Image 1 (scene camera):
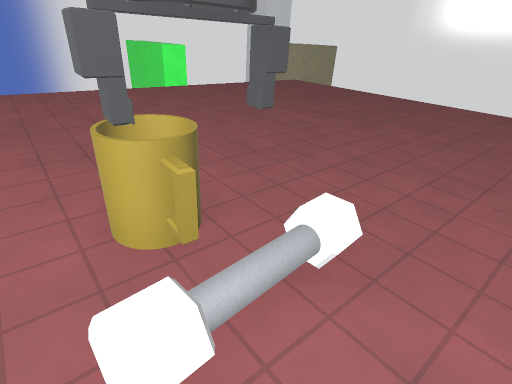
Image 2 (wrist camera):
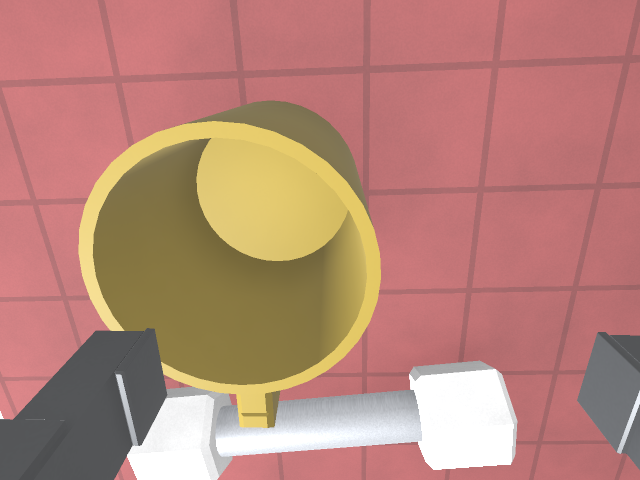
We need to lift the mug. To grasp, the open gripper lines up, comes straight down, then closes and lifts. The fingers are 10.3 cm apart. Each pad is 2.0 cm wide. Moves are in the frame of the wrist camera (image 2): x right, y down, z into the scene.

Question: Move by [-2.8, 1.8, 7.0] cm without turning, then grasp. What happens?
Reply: It's held firmly, and lifts cleanly.

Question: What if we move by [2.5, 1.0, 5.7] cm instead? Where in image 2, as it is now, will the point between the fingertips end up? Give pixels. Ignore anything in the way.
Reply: [416, 345]

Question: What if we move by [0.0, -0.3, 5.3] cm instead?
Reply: [353, 312]
